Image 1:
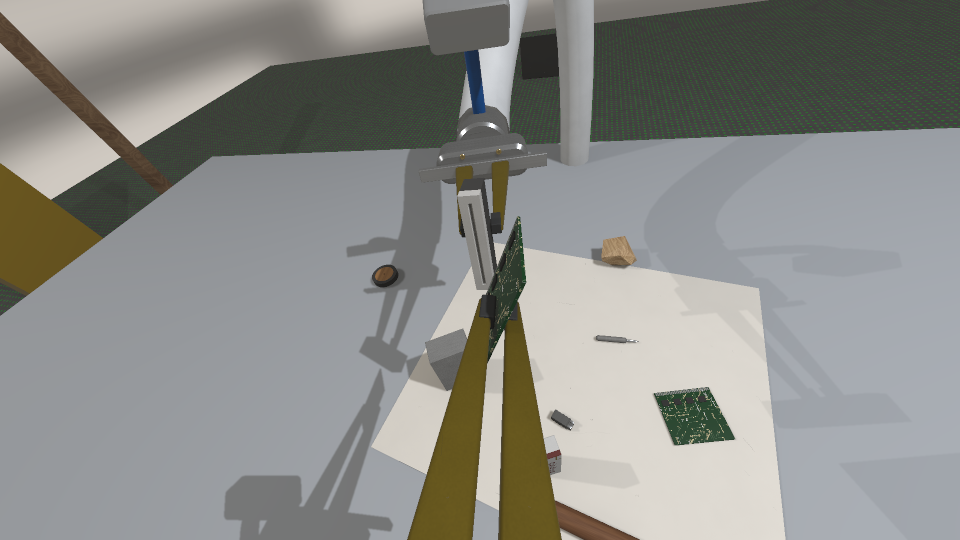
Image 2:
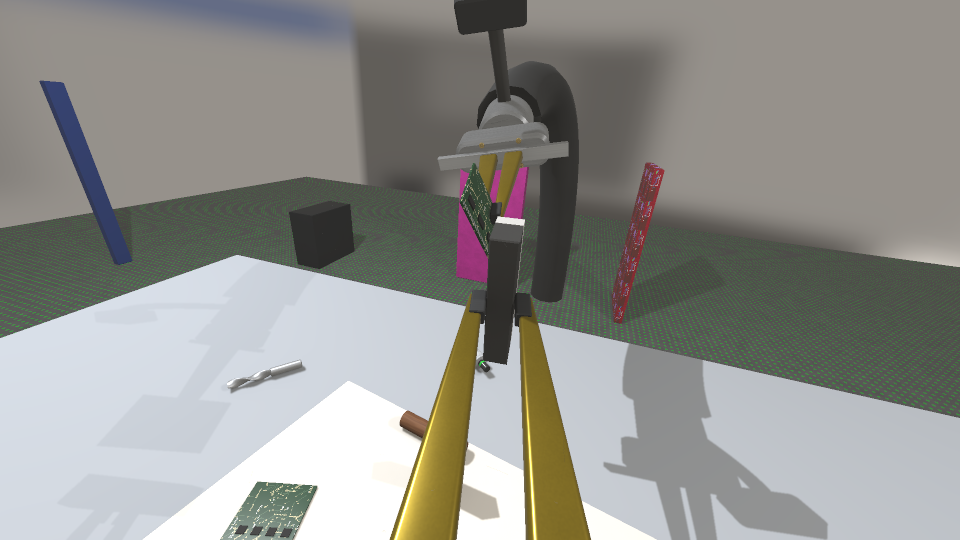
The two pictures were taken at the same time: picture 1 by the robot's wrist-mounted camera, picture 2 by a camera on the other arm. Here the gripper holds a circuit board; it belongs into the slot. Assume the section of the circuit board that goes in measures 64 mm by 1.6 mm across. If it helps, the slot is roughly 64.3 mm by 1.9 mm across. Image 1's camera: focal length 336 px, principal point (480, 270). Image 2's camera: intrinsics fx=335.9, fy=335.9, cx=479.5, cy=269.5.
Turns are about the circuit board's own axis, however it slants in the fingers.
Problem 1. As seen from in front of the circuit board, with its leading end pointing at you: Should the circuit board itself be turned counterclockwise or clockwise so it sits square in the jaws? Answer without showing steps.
Clockwise
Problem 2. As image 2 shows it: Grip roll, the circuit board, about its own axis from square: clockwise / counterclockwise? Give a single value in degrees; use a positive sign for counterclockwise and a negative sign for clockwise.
14.1
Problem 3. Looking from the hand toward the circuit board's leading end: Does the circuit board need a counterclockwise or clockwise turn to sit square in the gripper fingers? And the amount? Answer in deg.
14.1 degrees counterclockwise
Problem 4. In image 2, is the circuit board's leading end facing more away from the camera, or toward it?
Toward
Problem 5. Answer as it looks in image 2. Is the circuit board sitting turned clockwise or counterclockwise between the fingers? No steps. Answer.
Counterclockwise
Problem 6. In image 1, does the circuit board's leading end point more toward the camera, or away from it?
Away
